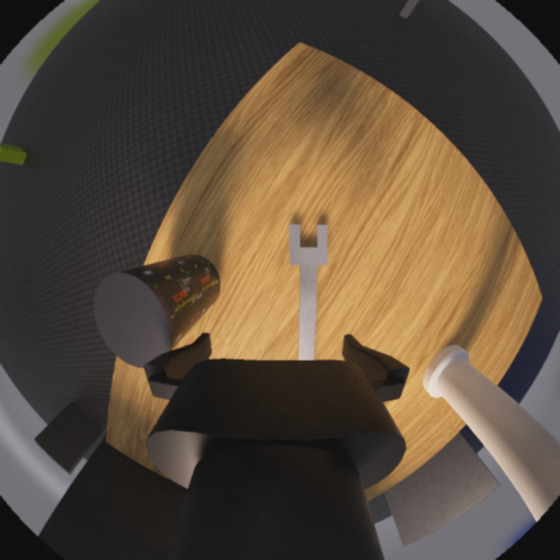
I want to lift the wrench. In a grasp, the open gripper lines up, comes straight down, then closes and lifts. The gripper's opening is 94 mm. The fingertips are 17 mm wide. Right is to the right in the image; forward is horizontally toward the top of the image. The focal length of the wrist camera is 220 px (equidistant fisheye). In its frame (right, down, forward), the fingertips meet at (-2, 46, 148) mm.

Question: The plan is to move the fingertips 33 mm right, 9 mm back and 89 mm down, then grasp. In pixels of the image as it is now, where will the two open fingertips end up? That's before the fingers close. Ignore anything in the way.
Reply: (264, 314) and (348, 313)

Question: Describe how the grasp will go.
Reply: It's held firmly, and lifts cleanly.
